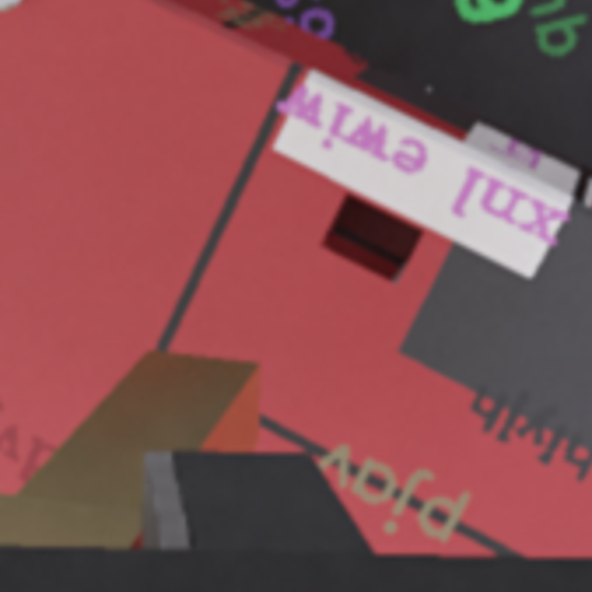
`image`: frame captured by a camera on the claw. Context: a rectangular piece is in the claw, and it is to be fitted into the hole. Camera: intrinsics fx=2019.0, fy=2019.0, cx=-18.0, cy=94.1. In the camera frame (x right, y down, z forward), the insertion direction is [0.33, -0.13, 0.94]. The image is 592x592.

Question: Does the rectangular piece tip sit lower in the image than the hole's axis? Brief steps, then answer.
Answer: Leading end at (202, 396), hole at (371, 238)
Gap along the axis ≈ 62.6 mm
Pushed straight in, it lands at (346, 227)
Its miss has a component of 9.5 px toward the top of the picture
Scale that way ≈ 9.87 px/mm
Offset = 9.5 / 9.87 = 1.0 mm
Answer: No
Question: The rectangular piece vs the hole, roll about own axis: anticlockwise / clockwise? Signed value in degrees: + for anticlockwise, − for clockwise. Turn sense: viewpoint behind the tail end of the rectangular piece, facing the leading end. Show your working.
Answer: Across its leading end, its midline runs from (146, 389) to (259, 403)
Matched to the hole, that would run from (151, 368) to (254, 423)
So it's rolled about 23° anticlockwise
Answer: +23
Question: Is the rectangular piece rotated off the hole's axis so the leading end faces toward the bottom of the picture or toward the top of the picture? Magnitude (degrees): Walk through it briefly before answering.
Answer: Leading end at (202, 396)
20 mm back along its center line: (130, 490)
If it were straight, that would be at (128, 483)
The difference has a component of 6.3 px toward the bottom of the picture
At about 15.71 px/mm, that's 6.3 / 15.71 = 0.4 mm
Its tail end leans asin(0.4 / 20) = 1° that way, so its leading end points toward the top of the picture
Answer: Up, 1 deg
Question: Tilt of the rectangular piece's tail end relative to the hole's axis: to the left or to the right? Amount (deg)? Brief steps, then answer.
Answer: Leading end at (202, 396)
20 mm back along its center line: (130, 490)
If it were straight, that would be at (128, 483)
The difference has a component of 2.1 px to the right
At about 15.87 px/mm, that's 2.1 / 15.87 = 0.1 mm
Its tail end leans asin(0.1 / 20) = 0° that way
Answer: 0 deg
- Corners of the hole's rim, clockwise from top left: (346, 191), (424, 230), (396, 285), (319, 245)
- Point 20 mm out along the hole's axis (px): (338, 281)
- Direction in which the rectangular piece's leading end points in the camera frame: [0.32, -0.15, 0.93]
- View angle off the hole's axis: 14 deg
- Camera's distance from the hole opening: 20.5 cm
